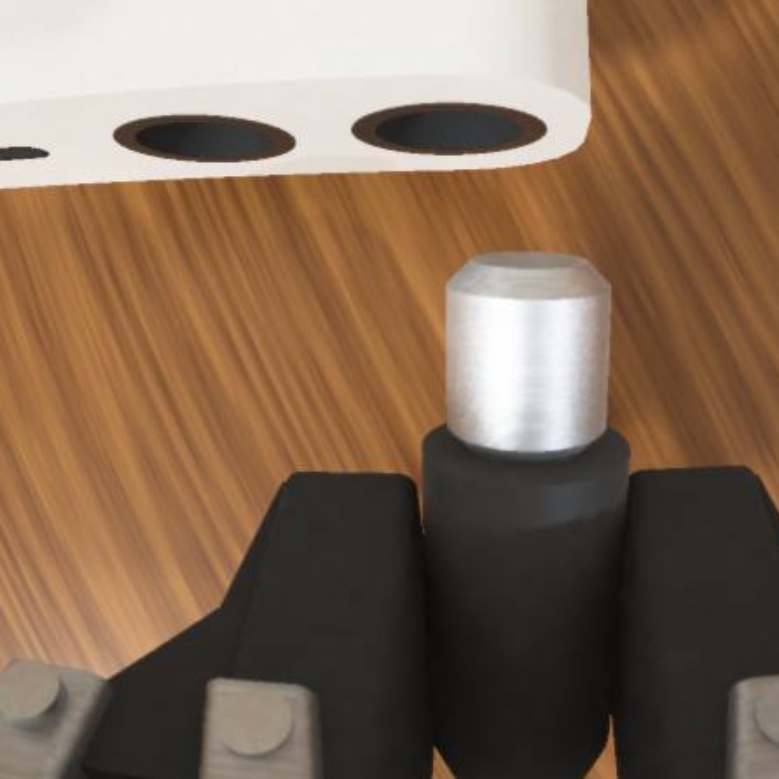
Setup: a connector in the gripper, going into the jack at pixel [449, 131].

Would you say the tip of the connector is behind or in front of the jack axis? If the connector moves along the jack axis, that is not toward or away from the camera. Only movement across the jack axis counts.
in front
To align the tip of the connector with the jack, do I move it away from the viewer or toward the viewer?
away
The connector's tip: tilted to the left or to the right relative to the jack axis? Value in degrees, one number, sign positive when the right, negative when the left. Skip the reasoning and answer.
1
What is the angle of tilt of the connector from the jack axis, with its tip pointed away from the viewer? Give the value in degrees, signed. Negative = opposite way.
-16
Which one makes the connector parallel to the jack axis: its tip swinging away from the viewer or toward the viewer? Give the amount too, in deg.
away, 16°
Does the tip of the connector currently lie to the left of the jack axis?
no
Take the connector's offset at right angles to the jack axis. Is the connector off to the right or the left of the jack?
It's off to the right.
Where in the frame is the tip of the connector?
(529, 259)
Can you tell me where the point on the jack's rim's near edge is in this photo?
(445, 110)
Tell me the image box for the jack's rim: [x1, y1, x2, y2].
[375, 110, 522, 149]
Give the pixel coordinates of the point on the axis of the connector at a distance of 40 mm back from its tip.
(519, 716)
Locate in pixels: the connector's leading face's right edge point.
(587, 260)
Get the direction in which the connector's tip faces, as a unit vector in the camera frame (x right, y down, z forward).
[0.02, -0.99, -0.16]
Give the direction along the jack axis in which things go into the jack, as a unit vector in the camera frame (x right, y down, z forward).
[-0.01, -0.99, 0.11]
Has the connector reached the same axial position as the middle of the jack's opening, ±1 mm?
no
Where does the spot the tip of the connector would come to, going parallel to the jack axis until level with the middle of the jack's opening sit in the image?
(526, 101)
